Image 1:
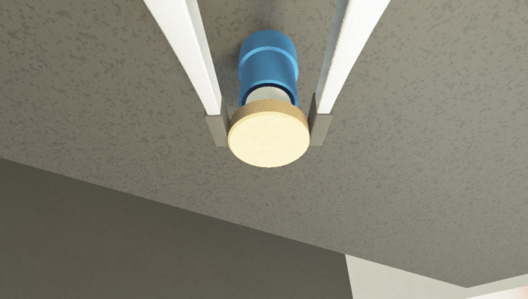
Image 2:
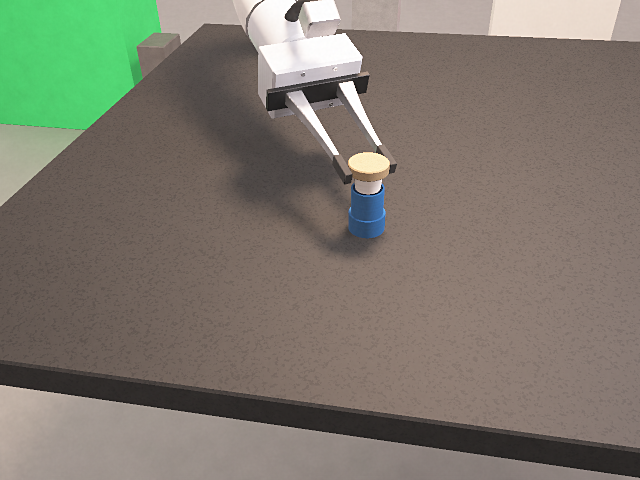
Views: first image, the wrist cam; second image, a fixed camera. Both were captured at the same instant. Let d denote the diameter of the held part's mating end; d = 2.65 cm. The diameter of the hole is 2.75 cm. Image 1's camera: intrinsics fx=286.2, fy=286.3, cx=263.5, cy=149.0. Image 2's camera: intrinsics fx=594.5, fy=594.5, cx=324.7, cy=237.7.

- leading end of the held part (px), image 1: (268, 105)
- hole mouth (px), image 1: (268, 104)
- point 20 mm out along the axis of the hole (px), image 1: (268, 132)
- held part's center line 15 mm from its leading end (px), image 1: (268, 125)
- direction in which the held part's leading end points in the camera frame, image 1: [0.00, -0.76, 0.65]
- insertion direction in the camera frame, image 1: [0.00, -0.76, 0.65]
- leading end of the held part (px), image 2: (367, 187)
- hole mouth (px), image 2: (367, 187)
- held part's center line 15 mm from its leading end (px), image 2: (368, 173)
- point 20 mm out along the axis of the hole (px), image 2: (368, 168)
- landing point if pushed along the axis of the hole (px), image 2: (367, 187)
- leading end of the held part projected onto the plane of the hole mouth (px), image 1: (268, 104)
